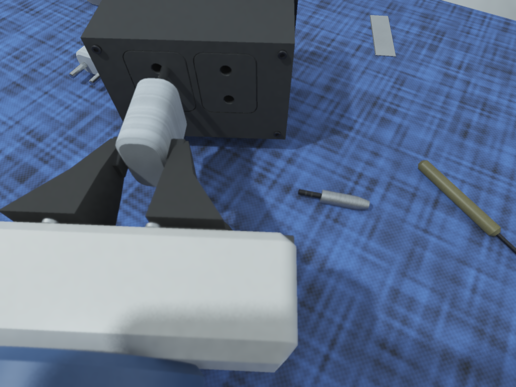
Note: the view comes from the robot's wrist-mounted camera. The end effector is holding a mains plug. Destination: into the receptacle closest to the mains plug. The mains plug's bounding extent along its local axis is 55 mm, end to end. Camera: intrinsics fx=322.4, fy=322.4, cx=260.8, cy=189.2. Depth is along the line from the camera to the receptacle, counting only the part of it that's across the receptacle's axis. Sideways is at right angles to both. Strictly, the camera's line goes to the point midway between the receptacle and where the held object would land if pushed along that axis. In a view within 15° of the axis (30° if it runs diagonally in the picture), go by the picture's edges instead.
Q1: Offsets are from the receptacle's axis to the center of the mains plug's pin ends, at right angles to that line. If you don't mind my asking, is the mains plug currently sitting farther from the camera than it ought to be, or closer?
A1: closer

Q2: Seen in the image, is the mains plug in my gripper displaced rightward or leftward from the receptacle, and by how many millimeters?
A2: Rightward, 3.8 mm

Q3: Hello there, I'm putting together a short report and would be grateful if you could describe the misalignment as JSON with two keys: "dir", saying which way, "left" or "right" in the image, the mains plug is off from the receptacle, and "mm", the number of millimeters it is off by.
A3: {"dir": "right", "mm": 3.8}

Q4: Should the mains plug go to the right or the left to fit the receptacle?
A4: It should go to the left.
